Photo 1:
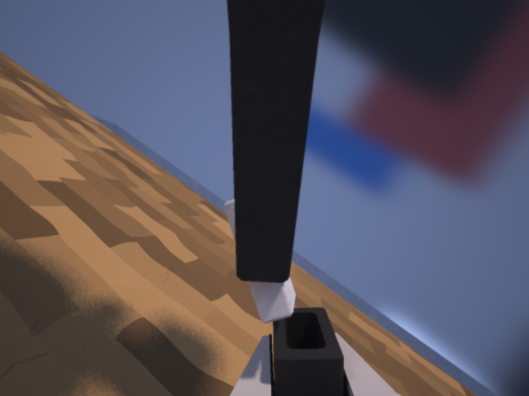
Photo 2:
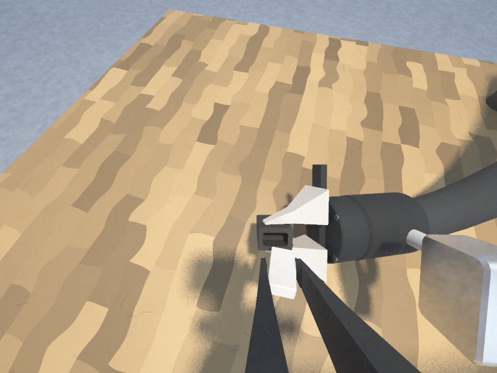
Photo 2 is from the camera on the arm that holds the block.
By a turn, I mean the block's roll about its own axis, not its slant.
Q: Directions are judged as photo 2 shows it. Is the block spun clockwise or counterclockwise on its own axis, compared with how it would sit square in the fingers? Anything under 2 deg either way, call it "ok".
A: clockwise
